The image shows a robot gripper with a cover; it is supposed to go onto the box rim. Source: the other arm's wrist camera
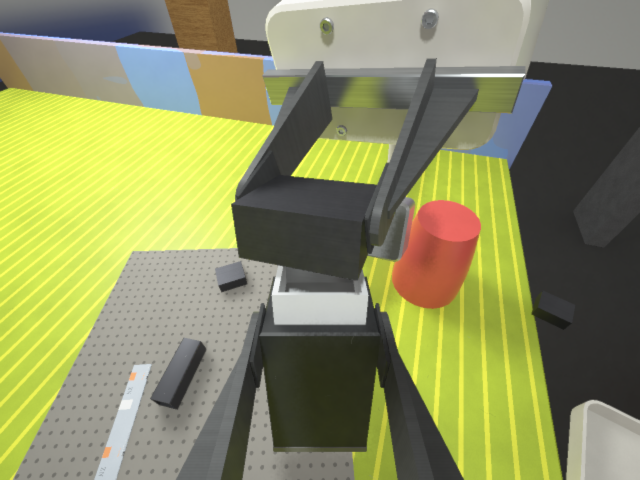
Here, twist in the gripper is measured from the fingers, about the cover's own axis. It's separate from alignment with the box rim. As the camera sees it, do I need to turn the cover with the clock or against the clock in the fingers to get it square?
with
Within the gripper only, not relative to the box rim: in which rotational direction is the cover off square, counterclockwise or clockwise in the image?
Counterclockwise
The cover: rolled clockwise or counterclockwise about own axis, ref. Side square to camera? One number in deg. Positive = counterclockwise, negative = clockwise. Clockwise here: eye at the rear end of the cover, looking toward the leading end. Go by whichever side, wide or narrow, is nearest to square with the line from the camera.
-20
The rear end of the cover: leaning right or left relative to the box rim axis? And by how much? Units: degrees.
0°
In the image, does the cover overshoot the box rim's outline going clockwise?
Yes.
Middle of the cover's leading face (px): (313, 244)
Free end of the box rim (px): (320, 273)
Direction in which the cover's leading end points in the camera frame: [0.00, 0.88, 0.47]
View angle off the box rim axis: 56°
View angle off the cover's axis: 61°
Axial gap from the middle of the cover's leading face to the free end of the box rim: 10.2 mm
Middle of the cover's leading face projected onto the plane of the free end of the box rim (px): (313, 274)
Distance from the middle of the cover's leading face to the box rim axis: 2.1 mm
